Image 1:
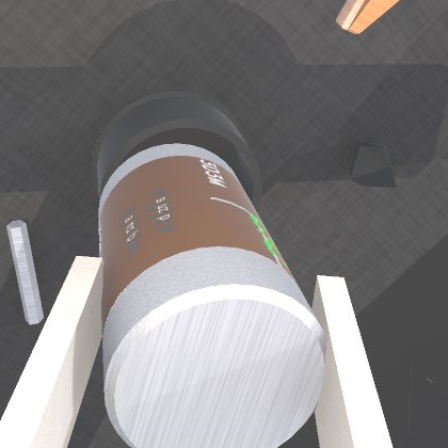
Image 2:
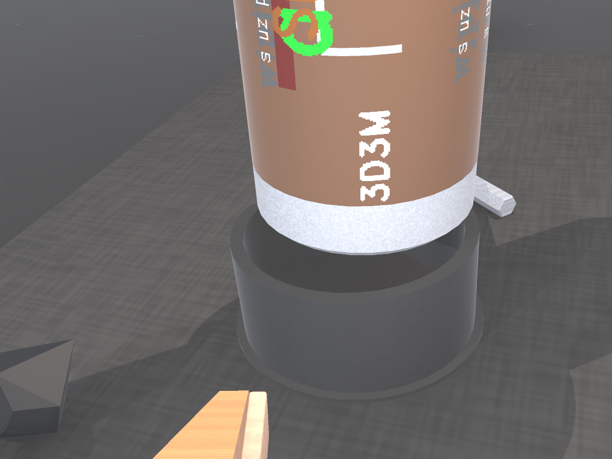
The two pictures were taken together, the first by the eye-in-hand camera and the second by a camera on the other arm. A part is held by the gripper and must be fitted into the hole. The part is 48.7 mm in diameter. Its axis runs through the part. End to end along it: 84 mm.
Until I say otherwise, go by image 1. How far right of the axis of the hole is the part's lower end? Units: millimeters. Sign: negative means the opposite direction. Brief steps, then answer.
Leading end at [171, 209], hole at [182, 196]
Gap along the axis ≈ 4.6 mm
Pushed straight in, it lands at [170, 203]
Its miss has a component of 14.2 px left
Scale that way ≈ 2.93 px/mm
Offset = 14.2 / 2.93 = 4.8 mm
Answer: -4.8
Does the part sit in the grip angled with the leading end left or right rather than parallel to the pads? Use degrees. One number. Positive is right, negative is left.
-13
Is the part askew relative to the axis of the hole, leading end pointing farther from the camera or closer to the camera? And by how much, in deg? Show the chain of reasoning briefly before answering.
If it were straight, the part would be seen about 29° from end-on
It's seen about 27° from end-on
Its back end leans 29 - 27 = 2° closer to the camera, so its leading end points farther from the camera
Answer: Farther, 2°
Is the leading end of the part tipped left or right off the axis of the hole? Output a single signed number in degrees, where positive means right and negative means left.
0
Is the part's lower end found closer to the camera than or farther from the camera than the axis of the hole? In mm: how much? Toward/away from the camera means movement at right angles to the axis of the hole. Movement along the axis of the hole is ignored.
Farther, 0.9 mm
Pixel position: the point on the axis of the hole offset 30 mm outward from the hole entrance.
[198, 242]
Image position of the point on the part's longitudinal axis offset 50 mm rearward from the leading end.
[195, 294]
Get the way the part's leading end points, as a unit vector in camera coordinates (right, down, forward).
[-0.17, -0.37, 0.91]
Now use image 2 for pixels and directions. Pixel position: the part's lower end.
[364, 199]
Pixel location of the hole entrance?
[352, 225]
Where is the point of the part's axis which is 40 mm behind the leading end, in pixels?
[361, 22]
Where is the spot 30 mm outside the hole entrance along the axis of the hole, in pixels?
[344, 100]
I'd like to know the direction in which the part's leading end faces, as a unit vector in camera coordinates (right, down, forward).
[0.06, 0.84, 0.54]
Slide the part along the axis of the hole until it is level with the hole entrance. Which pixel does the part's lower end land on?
[365, 216]
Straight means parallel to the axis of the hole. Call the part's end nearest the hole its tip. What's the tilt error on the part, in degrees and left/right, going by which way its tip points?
2° left
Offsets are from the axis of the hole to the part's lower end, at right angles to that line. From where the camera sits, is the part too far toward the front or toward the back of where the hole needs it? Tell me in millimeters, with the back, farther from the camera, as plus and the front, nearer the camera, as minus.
+3.9 mm
